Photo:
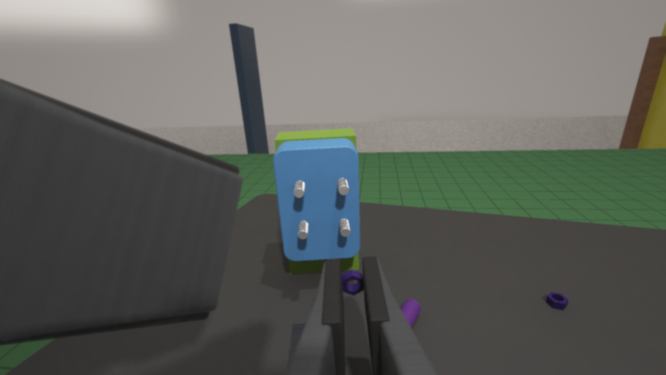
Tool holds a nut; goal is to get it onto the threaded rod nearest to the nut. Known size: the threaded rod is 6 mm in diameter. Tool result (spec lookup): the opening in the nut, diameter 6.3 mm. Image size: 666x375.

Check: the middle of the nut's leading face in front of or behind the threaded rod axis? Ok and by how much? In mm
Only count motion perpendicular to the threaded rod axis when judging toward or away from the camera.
Behind, 0.8 mm
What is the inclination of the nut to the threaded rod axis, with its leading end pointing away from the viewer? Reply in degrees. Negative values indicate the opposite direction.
0
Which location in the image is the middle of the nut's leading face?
(352,278)
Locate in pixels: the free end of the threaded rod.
(345,232)
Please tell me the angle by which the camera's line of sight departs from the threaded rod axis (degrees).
29°
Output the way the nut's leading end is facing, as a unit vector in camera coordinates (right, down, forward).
[-0.04, -0.36, 0.93]
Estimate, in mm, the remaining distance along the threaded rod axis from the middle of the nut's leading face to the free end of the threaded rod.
42.5 mm
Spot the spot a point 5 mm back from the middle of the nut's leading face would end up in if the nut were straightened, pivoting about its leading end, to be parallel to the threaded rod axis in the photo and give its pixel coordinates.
(353,285)
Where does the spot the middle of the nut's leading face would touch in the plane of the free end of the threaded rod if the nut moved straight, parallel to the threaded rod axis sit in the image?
(345,233)
